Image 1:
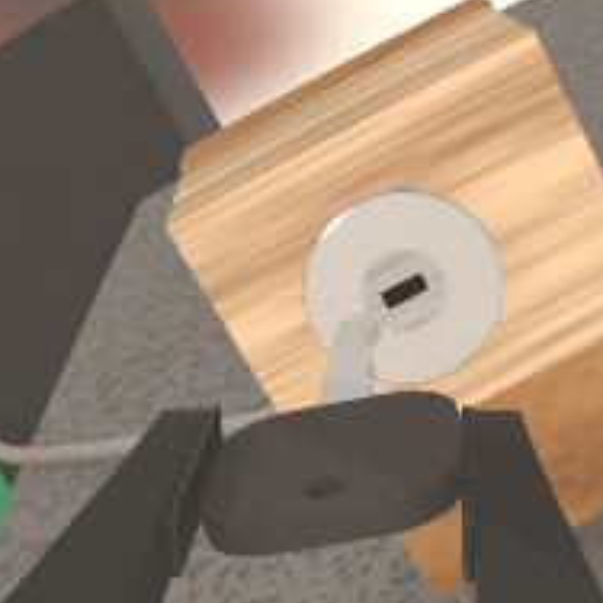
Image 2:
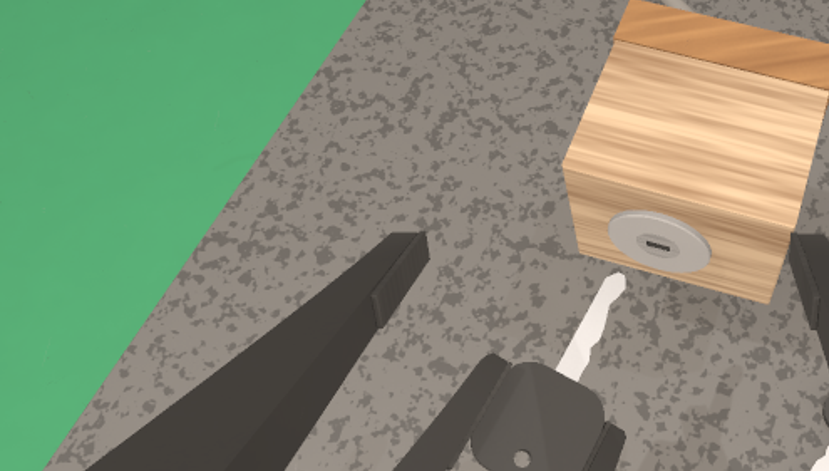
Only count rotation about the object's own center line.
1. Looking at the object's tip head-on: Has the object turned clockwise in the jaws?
Yes
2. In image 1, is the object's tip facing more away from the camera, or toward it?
Away
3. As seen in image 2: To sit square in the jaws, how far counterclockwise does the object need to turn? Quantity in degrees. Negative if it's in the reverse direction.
-11
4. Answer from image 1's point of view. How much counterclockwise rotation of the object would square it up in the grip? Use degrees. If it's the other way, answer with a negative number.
-11
